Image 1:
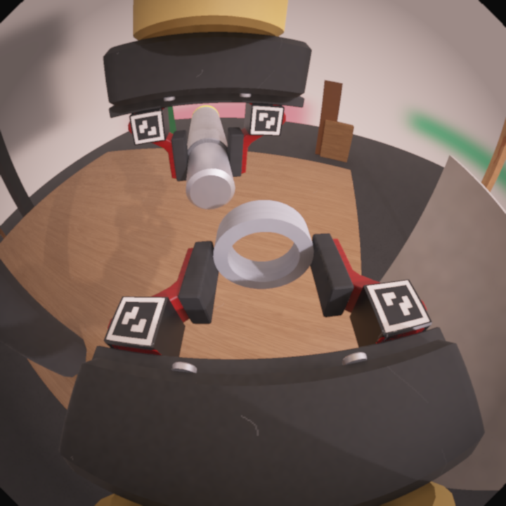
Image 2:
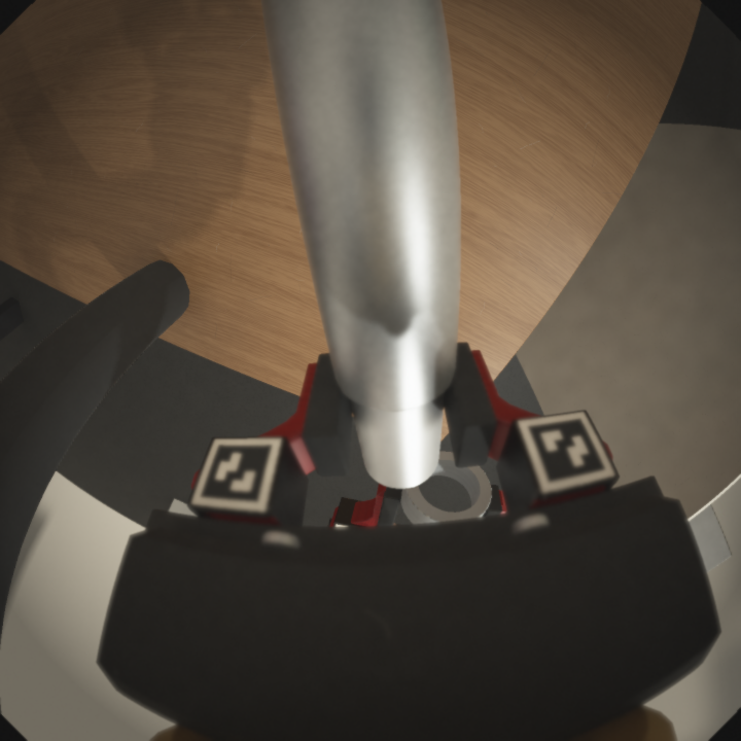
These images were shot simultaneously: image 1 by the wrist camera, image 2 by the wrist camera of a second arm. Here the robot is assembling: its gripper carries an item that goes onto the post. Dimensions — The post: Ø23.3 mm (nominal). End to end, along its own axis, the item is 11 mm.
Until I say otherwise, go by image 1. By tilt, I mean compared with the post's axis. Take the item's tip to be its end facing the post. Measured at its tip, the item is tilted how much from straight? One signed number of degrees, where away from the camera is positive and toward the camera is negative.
+7.8°
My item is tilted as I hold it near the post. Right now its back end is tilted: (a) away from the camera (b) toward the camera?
b
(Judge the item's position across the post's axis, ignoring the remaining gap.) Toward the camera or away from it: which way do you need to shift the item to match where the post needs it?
Toward
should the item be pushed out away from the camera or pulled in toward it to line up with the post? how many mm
pulled in toward the camera, 8 mm
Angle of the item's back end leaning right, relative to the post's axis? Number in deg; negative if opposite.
-10.1
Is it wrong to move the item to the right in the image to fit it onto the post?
Yes
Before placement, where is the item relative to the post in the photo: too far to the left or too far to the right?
It's too far to the right.
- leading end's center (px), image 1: (262,239)
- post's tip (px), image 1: (210,192)
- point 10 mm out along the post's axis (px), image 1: (211,205)
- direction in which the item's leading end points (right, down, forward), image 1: [0.00, -0.71, 0.70]
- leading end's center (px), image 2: (449,484)
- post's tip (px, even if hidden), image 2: (401,459)
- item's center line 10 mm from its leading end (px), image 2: (443,497)
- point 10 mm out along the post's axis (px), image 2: (402,474)
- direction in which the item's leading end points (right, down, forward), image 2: [0.08, -0.82, -0.57]
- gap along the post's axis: 28 mm
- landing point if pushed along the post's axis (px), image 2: (457,443)
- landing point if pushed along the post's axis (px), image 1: (249,197)
